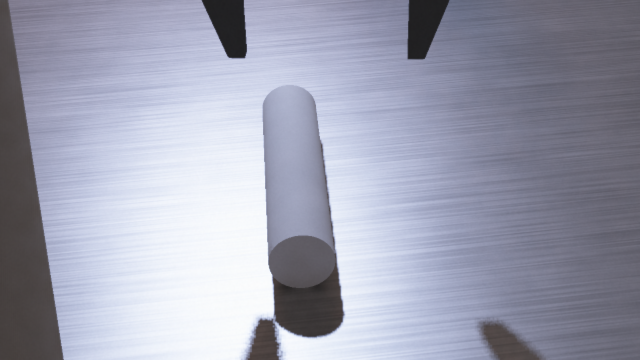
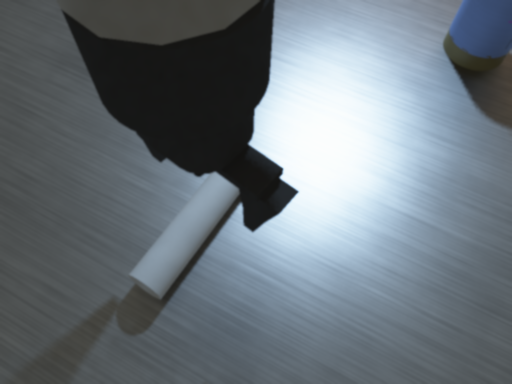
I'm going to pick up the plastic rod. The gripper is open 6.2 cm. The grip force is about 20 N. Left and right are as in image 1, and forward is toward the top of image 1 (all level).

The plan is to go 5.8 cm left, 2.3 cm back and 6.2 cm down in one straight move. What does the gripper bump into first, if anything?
The plastic rod
